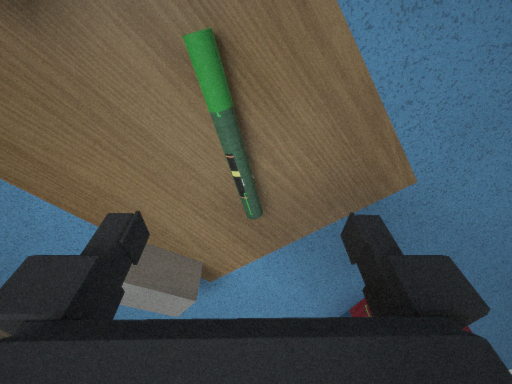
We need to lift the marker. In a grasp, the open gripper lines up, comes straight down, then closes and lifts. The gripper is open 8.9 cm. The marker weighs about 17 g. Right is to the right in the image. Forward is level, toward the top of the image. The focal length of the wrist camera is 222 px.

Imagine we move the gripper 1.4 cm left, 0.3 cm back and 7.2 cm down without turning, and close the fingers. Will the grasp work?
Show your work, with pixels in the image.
Open fingertips: (163, 146) and (290, 149)
Their height above the table: 1.3 cm
Way in: clear.
The fingers overlap it by 0.3 cm from their tips.
They meet a corner or a slope.
That's too steep for friction to hold.
Answer: No.

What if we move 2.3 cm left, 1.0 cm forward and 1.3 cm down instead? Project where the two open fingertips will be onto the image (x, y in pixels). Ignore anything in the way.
(97, 186) and (293, 189)

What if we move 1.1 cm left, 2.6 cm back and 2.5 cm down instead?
(155, 219) and (302, 220)

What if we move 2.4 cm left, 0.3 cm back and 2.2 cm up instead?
(61, 274) and (299, 274)

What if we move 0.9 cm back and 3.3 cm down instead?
(170, 189) and (322, 191)
